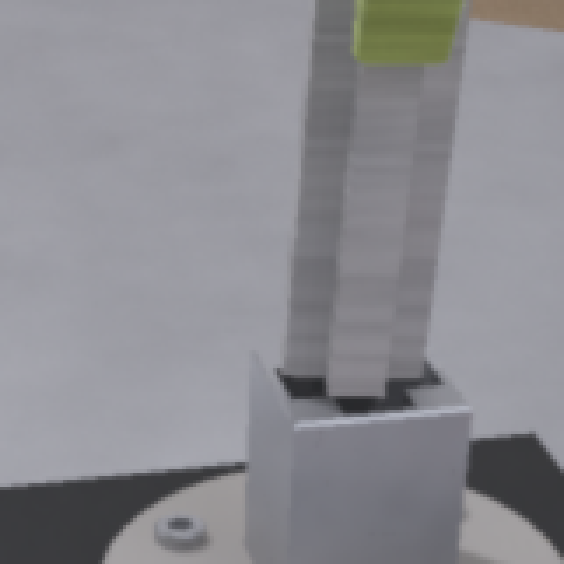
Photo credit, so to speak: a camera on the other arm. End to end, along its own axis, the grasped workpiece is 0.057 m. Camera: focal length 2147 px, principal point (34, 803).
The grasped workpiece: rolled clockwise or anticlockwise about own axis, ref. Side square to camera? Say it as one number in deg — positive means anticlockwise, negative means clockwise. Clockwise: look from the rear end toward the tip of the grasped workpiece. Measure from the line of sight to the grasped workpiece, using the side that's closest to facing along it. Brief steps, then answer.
Across its tip, its midline runs from (281, 363) to (419, 366)
Square to the camera, that would run from (281, 359) to (419, 370)
So it's rolled about 8° anticlockwise
=> +8
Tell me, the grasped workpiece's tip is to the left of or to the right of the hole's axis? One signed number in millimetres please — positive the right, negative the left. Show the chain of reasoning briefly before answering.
Tip at (350, 364), hole at (358, 376)
Gap along the axis ≈ 1.5 mm
Pushed straight in, it lands at (349, 377)
Its miss has a component of 9.1 px to the left
Scale that way ≈ 9.3 px/mm
Offset = 9.1 / 9.3 = 1.0 mm
=> -1.0
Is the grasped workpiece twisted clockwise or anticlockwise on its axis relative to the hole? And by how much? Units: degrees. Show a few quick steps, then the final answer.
Across its tip, its midline runs from (281, 363) to (419, 366)
Matched to the hole, that would run from (283, 368) to (416, 360)
So it's rolled about 10° clockwise
=> Clockwise, 10°
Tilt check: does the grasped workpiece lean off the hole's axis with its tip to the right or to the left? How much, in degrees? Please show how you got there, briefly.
Tip at (350, 364)
30 mm back along its center line: (380, 88)
If it were straight, that would be at (367, 86)
The difference has a component of 12.9 px to the right
At about 10.14 px/mm, that's 12.9 / 10.14 = 1.3 mm
Its rear end leans asin(1.3 / 30) = 2° that way, so its tip points to the left
=> Left, 2°
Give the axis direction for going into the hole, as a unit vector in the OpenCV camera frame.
[0.03, 0.80, 0.60]
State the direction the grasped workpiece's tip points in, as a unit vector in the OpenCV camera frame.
[-0.01, 0.79, 0.61]
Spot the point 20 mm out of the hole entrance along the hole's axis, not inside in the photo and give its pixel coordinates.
(369, 198)
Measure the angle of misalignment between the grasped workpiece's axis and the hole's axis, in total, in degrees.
3°
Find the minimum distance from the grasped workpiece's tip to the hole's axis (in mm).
1.0 mm
